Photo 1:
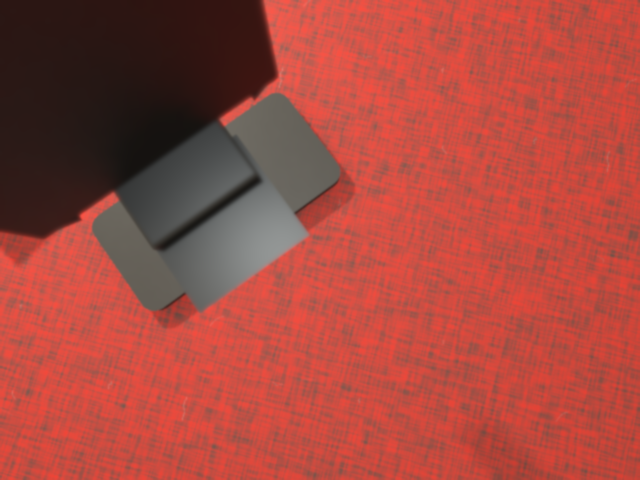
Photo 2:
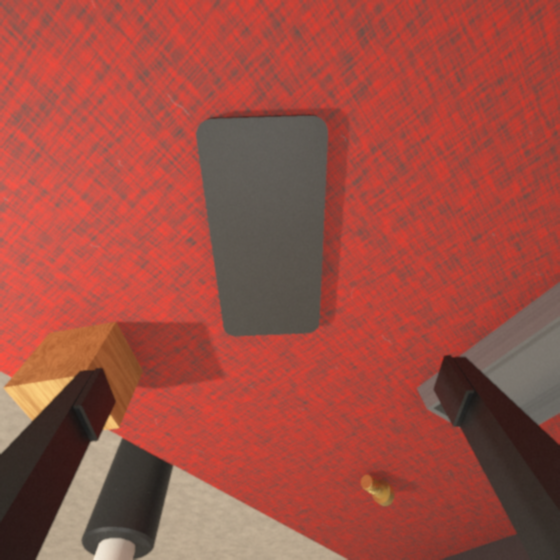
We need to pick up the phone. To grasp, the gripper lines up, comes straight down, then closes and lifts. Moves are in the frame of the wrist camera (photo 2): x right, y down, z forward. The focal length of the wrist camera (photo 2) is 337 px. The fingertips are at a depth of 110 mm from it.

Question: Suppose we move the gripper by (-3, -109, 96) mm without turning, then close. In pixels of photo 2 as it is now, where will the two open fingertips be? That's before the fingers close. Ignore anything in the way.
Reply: (184, 156) and (359, 152)

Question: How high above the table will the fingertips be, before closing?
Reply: 4 mm

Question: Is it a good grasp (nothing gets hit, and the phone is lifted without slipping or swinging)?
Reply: Yes

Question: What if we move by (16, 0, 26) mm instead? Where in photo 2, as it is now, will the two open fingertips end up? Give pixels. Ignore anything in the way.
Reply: (183, 364) and (447, 354)

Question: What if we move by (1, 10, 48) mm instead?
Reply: (164, 373) and (391, 365)

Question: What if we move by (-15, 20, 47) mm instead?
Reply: (128, 396) and (358, 387)

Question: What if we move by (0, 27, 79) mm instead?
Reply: (181, 389) and (372, 382)
